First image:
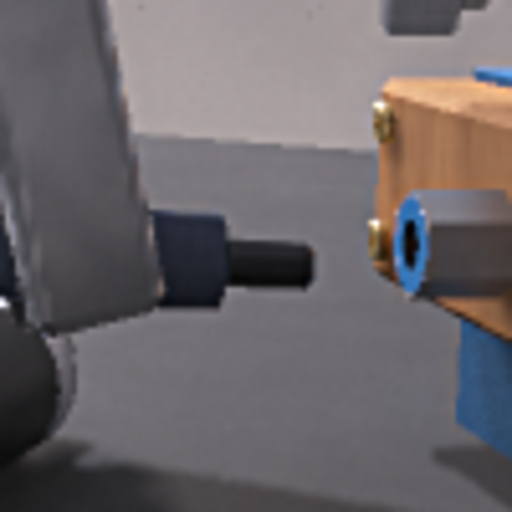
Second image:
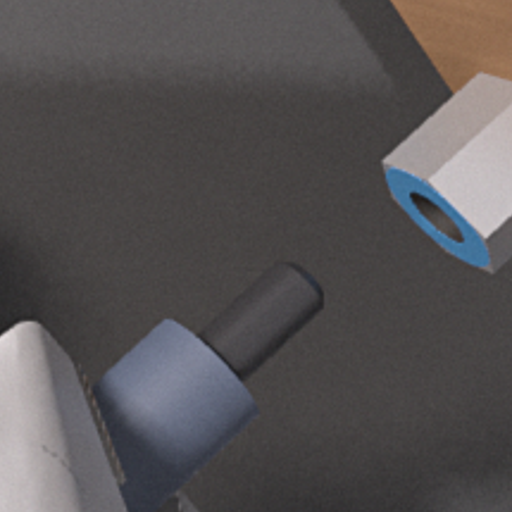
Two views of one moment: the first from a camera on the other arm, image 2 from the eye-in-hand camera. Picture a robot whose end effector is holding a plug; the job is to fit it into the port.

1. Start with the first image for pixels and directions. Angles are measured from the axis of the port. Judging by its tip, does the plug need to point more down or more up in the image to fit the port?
up
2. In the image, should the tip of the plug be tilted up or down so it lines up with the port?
up
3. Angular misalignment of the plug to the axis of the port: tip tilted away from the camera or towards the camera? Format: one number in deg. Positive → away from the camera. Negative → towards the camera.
-1.0
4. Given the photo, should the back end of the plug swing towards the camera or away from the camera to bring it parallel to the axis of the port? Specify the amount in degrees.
Towards, 1.0°
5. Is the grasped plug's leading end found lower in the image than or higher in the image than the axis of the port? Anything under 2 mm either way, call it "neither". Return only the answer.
Lower
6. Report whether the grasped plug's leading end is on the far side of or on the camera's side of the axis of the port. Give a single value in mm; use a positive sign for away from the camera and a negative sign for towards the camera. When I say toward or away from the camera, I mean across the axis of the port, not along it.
3
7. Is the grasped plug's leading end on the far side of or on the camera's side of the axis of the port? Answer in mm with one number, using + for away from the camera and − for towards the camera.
3
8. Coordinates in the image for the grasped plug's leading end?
[311, 266]
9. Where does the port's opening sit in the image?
[410, 244]
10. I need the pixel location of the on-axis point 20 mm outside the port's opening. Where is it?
[240, 245]
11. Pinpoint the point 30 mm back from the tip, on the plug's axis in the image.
[50, 254]
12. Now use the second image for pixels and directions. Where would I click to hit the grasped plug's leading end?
[306, 278]
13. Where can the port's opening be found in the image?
[437, 217]
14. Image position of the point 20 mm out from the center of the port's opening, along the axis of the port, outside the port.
[258, 380]
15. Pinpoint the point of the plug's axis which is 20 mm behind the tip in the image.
[132, 440]
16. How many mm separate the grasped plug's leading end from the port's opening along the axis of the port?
11 mm
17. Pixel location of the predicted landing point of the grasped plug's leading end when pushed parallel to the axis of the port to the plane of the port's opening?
[403, 189]
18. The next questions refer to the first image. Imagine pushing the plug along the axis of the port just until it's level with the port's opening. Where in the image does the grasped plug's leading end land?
[403, 266]
